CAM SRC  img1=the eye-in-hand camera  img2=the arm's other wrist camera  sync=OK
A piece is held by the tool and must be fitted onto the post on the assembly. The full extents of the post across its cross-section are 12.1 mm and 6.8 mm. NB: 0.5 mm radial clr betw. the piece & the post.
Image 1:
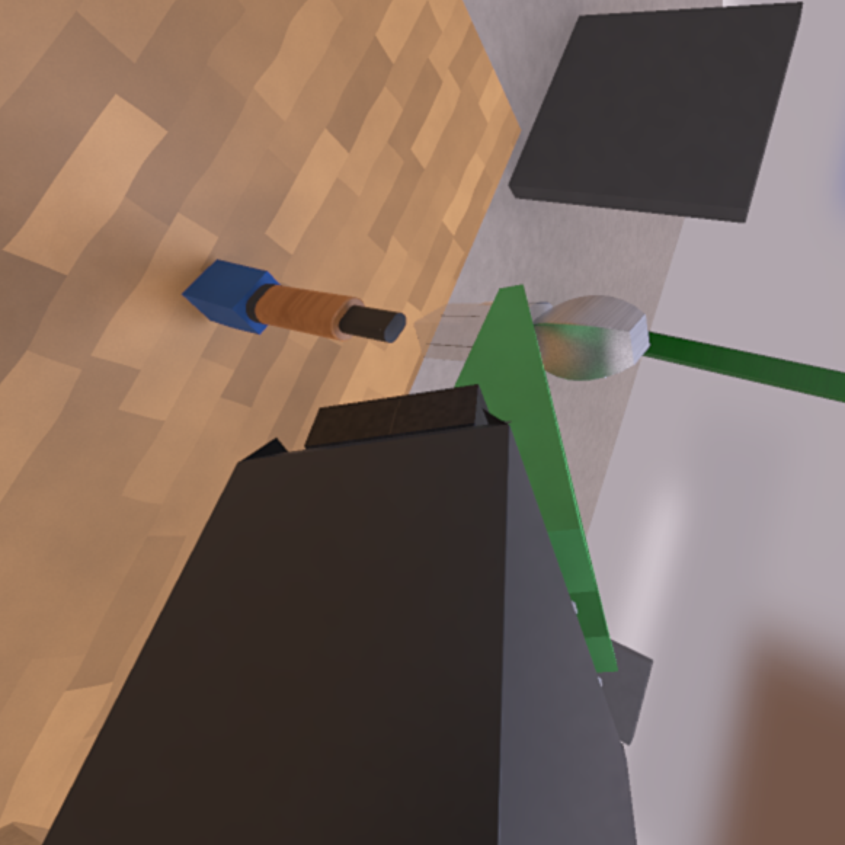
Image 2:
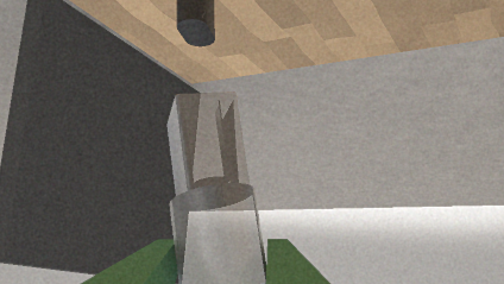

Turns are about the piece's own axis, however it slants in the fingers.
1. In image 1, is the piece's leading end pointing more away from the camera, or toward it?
Away
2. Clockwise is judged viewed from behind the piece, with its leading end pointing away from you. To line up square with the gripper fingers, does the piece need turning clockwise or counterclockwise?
Counterclockwise
